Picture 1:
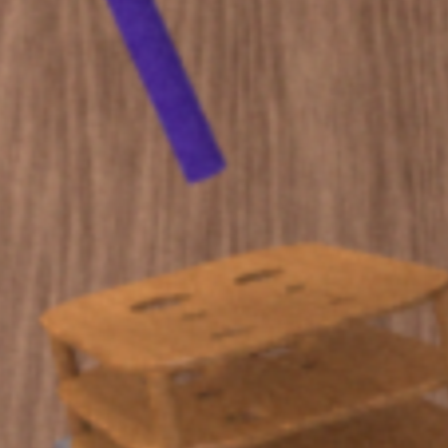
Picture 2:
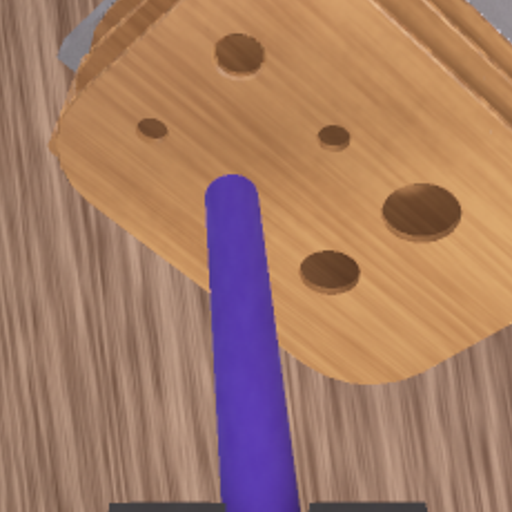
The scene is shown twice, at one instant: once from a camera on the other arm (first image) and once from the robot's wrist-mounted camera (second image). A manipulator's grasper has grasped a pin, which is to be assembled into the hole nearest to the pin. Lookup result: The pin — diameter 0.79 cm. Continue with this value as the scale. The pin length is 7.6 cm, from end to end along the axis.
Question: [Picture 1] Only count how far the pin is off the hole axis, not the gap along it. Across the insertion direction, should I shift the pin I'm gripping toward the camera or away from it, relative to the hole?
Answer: I should shift it toward the camera.
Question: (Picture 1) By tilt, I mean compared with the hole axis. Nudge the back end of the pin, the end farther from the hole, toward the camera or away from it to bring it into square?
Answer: Away from it
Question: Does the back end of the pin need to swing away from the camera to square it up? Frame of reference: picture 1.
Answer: Yes
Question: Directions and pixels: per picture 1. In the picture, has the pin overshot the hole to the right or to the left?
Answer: It has overshot to the right.
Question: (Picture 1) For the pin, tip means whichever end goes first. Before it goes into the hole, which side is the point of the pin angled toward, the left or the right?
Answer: It's angled toward the right.
